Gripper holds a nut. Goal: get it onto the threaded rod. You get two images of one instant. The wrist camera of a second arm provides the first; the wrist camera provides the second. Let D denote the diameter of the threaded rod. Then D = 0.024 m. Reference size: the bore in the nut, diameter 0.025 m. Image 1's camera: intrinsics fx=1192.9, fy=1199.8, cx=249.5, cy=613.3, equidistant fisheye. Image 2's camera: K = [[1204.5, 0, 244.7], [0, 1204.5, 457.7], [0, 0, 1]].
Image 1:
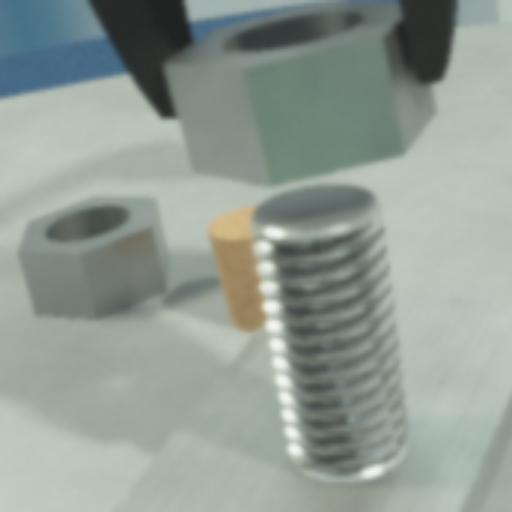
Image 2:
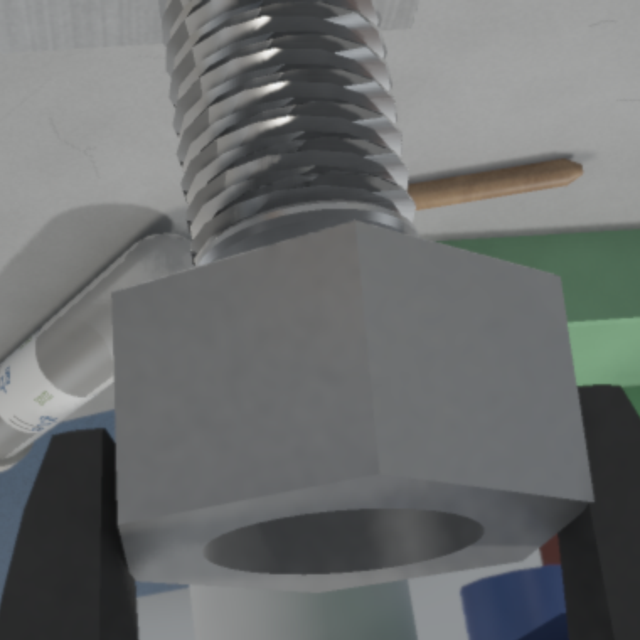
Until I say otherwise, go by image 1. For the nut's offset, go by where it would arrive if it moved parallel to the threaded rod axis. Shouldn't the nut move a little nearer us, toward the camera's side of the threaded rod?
Yes
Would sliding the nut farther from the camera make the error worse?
Yes
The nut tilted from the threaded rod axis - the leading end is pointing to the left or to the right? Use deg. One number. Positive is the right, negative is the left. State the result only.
4
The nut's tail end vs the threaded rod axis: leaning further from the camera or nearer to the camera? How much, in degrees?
1 degree further
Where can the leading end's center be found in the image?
(316, 141)
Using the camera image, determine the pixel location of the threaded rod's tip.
(314, 206)
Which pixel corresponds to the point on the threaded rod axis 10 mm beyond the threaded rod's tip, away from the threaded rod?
(306, 153)
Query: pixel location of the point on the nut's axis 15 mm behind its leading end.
(298, 60)
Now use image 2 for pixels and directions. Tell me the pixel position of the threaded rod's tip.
(308, 271)
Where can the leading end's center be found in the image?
(324, 333)
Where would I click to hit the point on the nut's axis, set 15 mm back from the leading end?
(337, 486)
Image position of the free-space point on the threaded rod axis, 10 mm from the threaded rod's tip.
(323, 362)
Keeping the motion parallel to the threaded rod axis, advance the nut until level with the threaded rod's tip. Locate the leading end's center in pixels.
(309, 240)
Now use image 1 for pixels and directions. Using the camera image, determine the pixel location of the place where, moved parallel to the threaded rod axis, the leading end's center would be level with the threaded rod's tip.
(323, 192)
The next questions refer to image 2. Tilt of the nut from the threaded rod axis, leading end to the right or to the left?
right
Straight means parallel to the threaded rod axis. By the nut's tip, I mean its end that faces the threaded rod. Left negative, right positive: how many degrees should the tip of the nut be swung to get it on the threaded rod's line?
-4°
